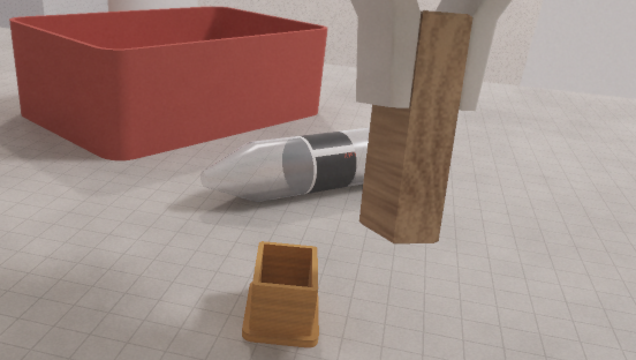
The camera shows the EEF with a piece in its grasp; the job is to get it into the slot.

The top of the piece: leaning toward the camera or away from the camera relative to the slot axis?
Away
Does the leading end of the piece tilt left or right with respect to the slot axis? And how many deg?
Right, 2°
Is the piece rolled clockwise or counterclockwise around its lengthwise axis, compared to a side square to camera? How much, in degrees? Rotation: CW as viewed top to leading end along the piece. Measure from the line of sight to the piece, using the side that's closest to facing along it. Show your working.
Across its leading end, its midline runs from (377, 233) to (415, 233)
Square to the camera, that would run from (375, 231) to (418, 236)
So it's rolled about 29° counterclockwise
Answer: Counterclockwise, 29°
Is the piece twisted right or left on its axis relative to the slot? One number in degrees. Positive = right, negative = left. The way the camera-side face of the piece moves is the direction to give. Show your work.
Across its leading end, its midline runs from (377, 233) to (415, 233)
Matched to the slot, that would run from (375, 232) to (417, 235)
So it's rolled about 19° right
Answer: 19
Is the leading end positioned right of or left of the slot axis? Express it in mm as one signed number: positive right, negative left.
29.1
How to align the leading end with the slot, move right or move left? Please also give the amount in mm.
Left, 29.1 mm
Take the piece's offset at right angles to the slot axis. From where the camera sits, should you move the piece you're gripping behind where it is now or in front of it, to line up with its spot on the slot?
Behind
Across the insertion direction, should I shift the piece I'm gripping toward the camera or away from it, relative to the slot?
I should shift it away from the camera.
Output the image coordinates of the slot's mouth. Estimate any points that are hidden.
(286, 264)
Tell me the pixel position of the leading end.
(396, 233)
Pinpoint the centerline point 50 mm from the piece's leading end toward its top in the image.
(422, 37)
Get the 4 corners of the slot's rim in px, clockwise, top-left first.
(263, 243), (312, 248), (312, 287), (258, 282)
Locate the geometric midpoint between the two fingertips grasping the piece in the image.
(413, 106)
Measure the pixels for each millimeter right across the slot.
3.4
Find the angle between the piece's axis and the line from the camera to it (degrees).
76°
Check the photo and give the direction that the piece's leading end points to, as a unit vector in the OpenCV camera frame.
[-0.05, 0.96, 0.29]
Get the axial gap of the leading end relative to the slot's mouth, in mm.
16.9 mm
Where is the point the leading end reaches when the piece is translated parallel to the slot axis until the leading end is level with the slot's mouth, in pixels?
(385, 286)
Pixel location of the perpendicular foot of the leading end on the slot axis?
(292, 212)
